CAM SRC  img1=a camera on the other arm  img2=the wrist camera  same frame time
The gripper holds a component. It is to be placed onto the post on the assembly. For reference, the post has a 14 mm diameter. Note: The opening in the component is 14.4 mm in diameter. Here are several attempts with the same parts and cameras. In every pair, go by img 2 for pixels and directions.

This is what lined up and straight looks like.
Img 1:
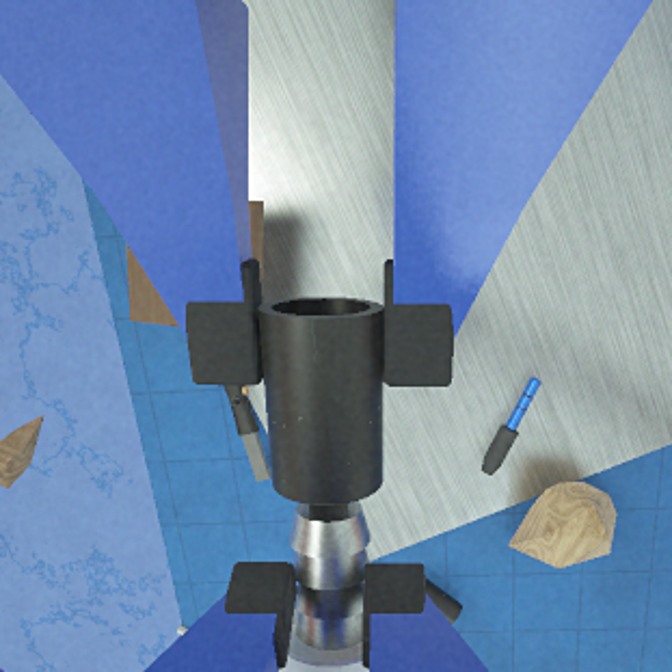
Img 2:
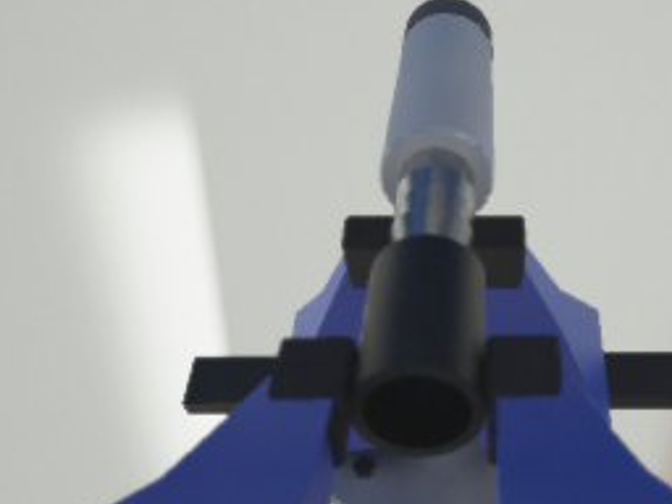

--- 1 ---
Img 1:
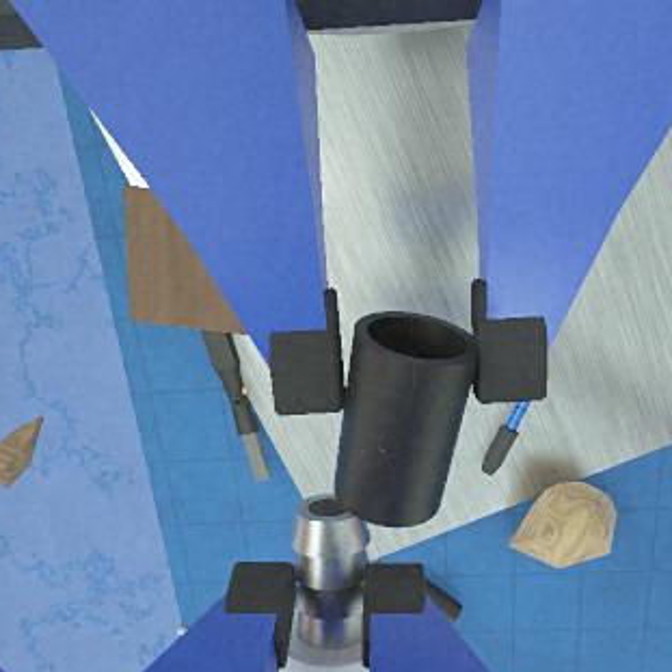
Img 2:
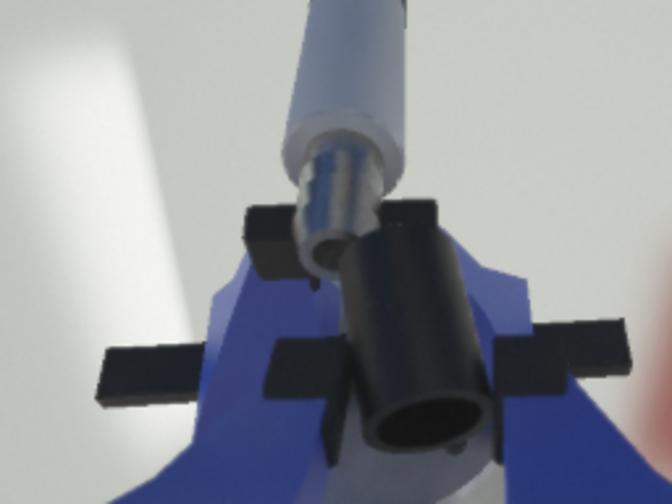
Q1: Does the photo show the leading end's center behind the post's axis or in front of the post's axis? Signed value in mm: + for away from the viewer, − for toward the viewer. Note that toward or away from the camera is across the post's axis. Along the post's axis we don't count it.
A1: -1.8
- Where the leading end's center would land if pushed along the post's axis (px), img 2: (398, 250)

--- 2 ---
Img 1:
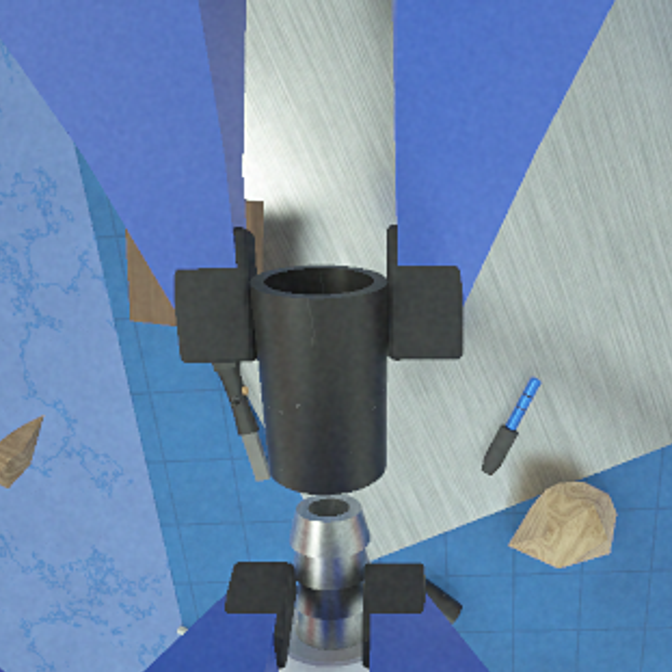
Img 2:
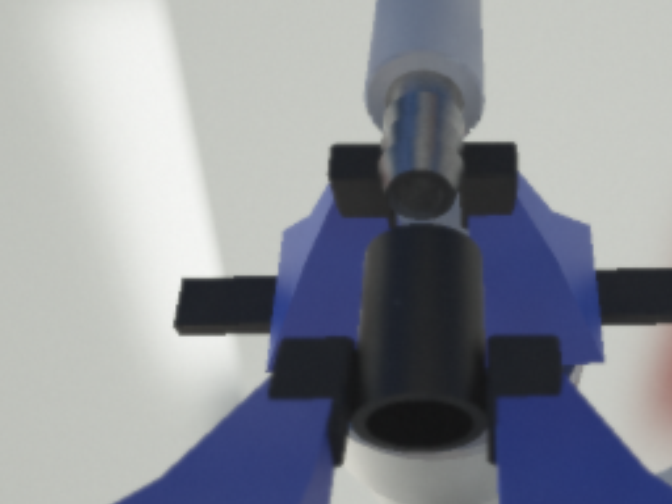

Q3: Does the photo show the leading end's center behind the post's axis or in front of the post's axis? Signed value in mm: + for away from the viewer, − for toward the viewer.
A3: 4.6
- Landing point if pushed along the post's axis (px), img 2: (425, 217)
